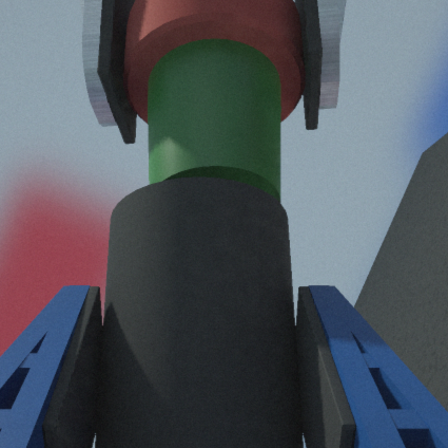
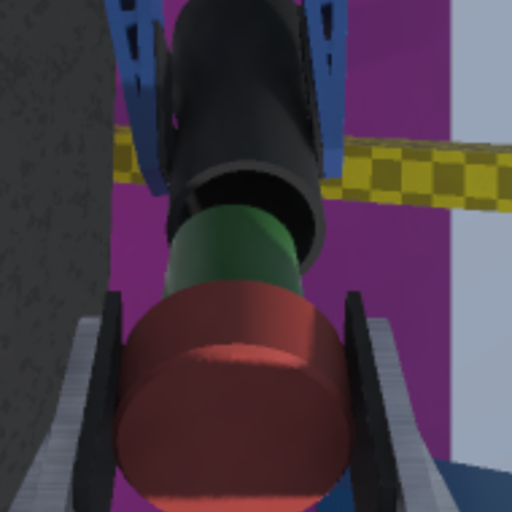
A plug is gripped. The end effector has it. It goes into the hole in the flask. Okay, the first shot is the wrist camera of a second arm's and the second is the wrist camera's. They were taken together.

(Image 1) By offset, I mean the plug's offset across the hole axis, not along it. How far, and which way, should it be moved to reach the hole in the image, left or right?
3 mm left

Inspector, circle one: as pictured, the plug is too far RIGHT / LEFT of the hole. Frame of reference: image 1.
Right

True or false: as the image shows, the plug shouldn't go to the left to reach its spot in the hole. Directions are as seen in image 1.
False

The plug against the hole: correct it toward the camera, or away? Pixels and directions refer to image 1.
toward the camera

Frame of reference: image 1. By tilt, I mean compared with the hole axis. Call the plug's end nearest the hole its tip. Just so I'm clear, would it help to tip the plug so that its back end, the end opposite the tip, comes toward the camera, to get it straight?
Yes

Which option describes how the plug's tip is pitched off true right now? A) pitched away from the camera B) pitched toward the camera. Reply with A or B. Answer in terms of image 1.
B
